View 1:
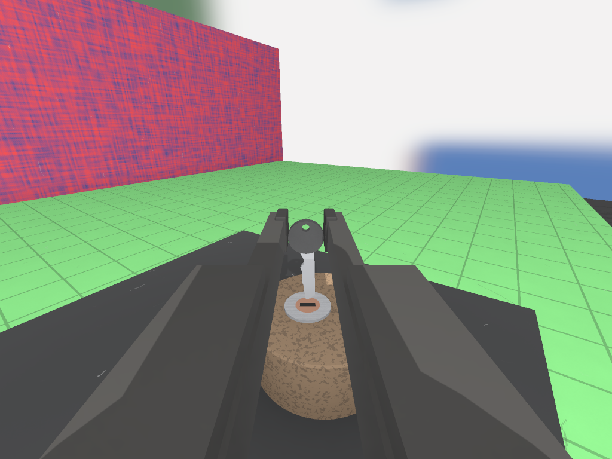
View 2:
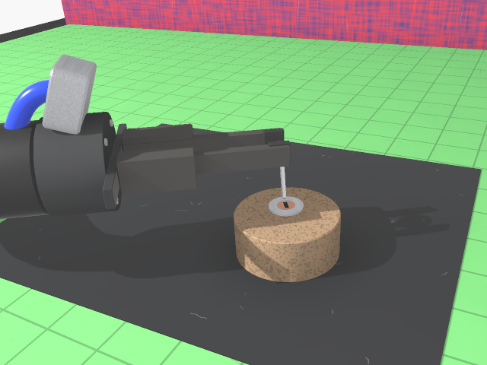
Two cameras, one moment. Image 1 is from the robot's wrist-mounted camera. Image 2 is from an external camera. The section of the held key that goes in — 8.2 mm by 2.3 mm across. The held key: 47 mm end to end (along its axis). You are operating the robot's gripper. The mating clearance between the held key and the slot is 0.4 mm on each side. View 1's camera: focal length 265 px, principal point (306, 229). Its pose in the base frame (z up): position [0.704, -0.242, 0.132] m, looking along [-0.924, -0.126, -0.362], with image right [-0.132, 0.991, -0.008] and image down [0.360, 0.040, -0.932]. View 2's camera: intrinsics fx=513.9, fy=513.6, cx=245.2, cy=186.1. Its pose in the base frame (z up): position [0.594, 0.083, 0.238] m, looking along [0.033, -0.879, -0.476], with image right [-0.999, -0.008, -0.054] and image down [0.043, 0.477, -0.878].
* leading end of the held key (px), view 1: (307, 297)
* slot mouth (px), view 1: (307, 304)
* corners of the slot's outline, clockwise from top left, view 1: (299, 303), (315, 303), (315, 306), (299, 306)
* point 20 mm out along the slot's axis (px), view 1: (307, 274)
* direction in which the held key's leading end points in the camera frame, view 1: [0.03, 0.92, 0.39]
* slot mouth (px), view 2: (286, 205)
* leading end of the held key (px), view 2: (283, 198)
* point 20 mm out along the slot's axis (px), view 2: (285, 182)
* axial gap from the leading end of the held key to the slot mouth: 6.1 mm
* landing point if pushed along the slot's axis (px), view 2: (284, 205)
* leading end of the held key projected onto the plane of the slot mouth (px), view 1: (307, 306)

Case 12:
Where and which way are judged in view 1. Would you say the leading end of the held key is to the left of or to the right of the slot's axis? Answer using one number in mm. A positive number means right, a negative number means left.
0.1

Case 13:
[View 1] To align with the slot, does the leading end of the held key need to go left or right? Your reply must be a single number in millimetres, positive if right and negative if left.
-0.1

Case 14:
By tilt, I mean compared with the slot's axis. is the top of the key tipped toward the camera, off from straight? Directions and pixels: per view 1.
yes

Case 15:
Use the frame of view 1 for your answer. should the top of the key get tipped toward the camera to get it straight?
no

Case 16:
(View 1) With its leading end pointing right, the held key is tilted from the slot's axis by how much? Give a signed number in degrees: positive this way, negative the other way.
1

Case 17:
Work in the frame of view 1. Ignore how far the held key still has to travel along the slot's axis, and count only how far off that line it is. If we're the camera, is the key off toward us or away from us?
toward us

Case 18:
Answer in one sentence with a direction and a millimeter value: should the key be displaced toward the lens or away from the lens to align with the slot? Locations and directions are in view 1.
It should be displaced 1.5 mm away from the lens.

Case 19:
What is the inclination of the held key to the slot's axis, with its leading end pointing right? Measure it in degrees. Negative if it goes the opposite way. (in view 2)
2

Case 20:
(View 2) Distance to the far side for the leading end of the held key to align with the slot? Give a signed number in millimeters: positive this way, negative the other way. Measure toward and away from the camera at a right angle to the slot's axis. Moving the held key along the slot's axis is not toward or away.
0.4
